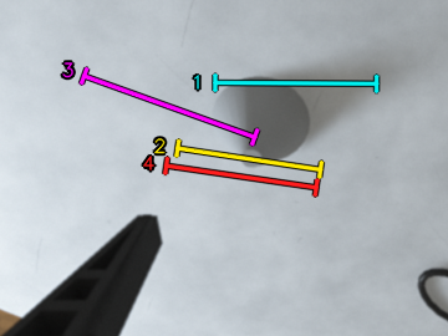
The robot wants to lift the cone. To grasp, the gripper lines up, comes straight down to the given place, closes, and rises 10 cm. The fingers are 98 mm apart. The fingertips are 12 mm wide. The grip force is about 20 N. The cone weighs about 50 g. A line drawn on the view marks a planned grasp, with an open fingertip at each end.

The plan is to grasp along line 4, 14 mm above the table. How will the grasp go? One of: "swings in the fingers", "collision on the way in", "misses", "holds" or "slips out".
misses
